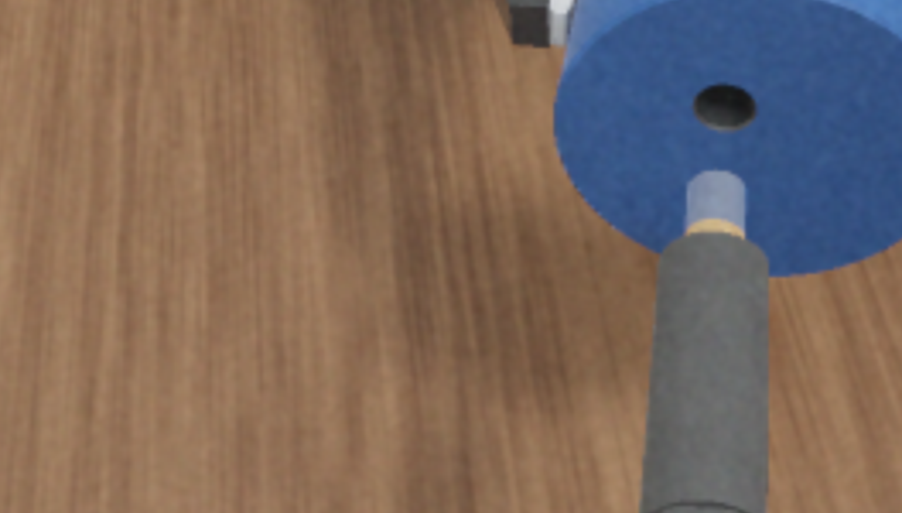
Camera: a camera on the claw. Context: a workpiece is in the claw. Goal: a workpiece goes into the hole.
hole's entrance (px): (724, 108)
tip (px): (716, 189)
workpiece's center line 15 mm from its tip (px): (710, 347)
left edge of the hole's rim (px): (695, 105)
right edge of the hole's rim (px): (754, 111)
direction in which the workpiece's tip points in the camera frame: [0.06, -0.63, 0.77]
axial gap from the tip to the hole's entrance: 8.0 mm
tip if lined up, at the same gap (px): (717, 179)
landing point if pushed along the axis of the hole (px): (723, 118)
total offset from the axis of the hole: 1.1 mm
